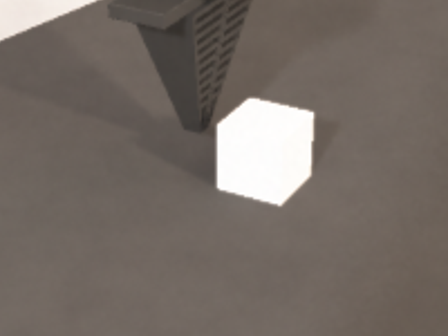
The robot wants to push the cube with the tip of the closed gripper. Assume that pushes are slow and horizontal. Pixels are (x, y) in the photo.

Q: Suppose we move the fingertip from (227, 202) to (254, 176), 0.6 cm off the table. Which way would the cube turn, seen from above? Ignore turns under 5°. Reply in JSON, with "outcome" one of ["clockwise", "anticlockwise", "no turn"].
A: {"outcome": "no turn"}
